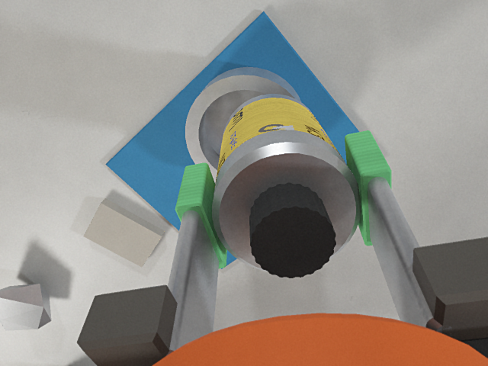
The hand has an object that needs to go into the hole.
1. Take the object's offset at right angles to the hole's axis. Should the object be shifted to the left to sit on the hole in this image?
Yes
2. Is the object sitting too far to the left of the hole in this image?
No
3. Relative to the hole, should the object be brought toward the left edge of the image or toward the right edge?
It should be brought toward the left edge.
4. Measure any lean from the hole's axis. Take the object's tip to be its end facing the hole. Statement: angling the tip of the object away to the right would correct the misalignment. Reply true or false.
true
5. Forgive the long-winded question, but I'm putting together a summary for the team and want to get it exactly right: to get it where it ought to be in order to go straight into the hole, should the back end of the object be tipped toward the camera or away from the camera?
Away
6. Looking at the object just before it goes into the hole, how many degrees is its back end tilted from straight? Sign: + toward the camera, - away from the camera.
+3°
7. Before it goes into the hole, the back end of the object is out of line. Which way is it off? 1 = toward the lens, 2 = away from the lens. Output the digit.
1
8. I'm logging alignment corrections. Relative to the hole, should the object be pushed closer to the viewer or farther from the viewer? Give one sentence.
It should be pushed farther from the viewer.
